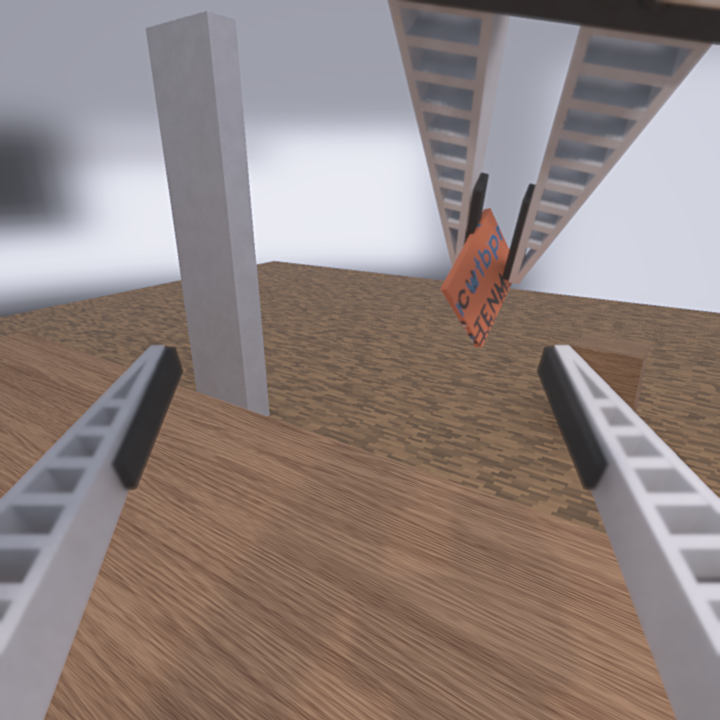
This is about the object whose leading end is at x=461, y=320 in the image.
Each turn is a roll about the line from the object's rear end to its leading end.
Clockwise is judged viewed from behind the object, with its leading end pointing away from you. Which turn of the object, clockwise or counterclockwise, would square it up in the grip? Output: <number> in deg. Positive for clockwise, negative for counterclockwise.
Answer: -31
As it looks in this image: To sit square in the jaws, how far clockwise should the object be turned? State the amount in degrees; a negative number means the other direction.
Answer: 31
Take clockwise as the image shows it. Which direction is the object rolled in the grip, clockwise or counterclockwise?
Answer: Counterclockwise
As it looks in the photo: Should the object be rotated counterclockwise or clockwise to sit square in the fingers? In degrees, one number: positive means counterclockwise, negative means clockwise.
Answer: -31
